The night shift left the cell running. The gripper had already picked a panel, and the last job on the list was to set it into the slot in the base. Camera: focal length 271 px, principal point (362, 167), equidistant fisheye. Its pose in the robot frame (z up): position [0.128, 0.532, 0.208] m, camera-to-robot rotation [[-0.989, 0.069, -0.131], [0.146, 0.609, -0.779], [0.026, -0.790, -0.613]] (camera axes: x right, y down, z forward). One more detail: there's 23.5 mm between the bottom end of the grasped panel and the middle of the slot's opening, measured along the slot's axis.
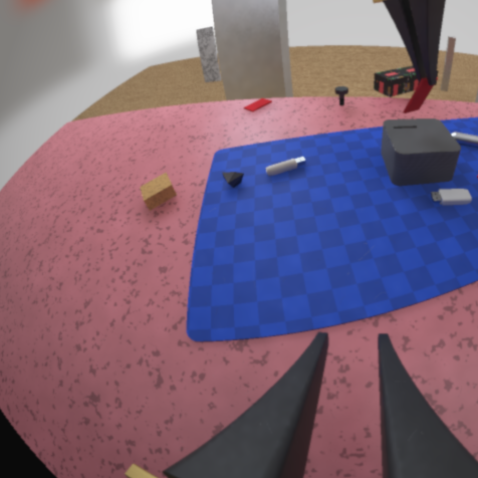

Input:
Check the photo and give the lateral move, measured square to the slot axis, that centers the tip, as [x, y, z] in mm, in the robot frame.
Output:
[3.7, -2.5, 0.0]
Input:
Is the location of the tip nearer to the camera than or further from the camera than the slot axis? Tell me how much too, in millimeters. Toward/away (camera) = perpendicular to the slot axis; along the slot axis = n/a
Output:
Hard to tell from this view: probably between 9.0 mm nearer and 3.0 mm further. I'd look again from closer, or from another side.
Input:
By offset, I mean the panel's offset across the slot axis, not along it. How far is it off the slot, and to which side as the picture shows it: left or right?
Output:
4.3 mm to the right
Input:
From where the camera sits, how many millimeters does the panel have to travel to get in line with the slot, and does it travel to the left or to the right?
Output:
4.3 mm, to the left
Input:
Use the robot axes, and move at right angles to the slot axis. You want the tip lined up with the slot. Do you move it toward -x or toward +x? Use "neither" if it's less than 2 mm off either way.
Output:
+x
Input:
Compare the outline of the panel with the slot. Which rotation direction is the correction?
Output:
Clockwise
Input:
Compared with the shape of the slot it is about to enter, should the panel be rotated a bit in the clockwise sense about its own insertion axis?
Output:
Yes
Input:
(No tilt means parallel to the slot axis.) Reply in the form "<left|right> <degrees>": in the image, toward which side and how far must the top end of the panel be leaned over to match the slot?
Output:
left 20
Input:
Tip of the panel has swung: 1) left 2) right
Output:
1
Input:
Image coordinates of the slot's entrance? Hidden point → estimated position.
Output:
(405, 127)
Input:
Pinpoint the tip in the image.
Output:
(411, 111)
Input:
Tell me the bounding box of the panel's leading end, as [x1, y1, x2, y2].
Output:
[402, 108, 419, 113]
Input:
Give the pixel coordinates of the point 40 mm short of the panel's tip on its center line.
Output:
(426, 84)
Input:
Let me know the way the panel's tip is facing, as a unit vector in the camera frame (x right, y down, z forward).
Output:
[-0.34, 0.62, 0.71]
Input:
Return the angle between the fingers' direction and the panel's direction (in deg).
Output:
36°
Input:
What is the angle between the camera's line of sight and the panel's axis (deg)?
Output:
60°
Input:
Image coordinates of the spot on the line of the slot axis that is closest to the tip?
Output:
(407, 110)
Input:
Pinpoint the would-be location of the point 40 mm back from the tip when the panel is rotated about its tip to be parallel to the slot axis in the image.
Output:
(415, 79)
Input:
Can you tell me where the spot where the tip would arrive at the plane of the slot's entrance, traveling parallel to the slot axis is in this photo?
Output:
(408, 127)
